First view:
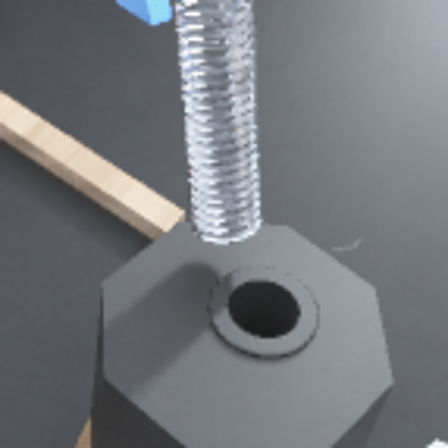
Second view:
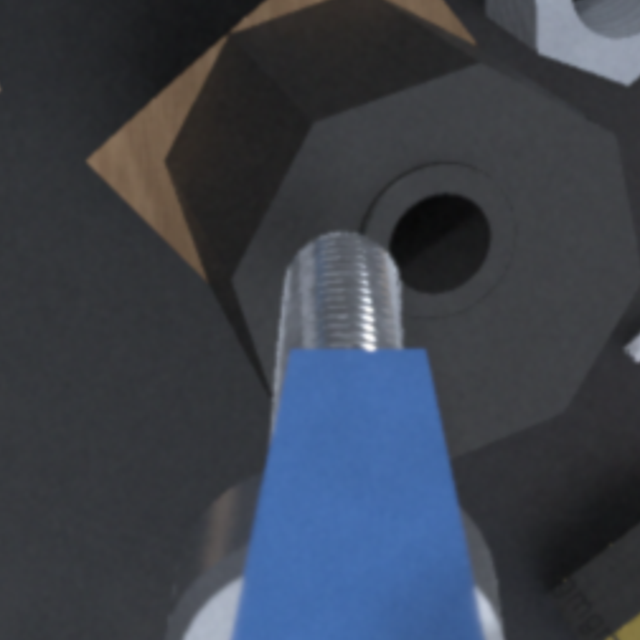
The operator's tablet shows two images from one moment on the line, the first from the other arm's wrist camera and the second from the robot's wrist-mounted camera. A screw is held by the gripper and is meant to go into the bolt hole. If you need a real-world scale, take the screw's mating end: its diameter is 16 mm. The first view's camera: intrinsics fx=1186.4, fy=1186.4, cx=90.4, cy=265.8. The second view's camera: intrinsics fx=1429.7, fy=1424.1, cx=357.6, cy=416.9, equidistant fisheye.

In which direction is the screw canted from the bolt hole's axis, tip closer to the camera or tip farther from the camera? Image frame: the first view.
Closer
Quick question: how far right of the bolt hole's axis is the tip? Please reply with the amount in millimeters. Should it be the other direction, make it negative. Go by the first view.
-12.5
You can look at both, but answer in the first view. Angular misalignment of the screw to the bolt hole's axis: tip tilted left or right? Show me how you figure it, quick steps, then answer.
Tip at (225, 225)
50 mm back along its center line: (214, 20)
If it were straight, that would be at (260, 55)
The difference has a component of 55.1 px left
At about 5.13 px/mm, that's 55.1 / 5.13 = 10.7 mm
Its rear end leans asin(10.7 / 50) = 12° that way, so its tip points right
Final answer: Right
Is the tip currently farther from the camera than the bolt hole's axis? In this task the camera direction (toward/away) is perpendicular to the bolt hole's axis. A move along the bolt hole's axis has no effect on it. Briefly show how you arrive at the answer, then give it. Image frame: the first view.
The first view: tip at (225, 225), bolt hole at (263, 308)
The second view: tip at (342, 281), bolt hole at (440, 244)
Let g be the gap along the axis, d the offset away from the first view's camera, and s the offset to the right in the first view
s ≈ -12.5 mm
In the first view it looks 15.9 mm out along the axis: 0.61 g + 0.79 d + 0.03 s = 15.9
In the second view it looks -5.6 mm out along the axis: 0.49 g - 0.87 d - 0.06 s = -5.6
Solving: g = 10.0 mm, d = 12.9 mm
Final answer: Yes
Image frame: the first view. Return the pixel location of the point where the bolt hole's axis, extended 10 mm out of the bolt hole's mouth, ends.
(271, 281)
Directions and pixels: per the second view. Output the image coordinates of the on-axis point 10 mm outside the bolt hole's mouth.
(464, 269)
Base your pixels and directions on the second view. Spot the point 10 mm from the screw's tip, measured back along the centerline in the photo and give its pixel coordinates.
(341, 312)
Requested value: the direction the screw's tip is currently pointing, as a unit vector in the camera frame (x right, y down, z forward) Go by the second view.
[0.00, -0.49, 0.87]
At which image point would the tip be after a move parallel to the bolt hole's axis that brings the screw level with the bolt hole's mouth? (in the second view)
(323, 255)
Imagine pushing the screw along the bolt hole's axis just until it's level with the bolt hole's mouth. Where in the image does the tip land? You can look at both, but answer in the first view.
(220, 252)
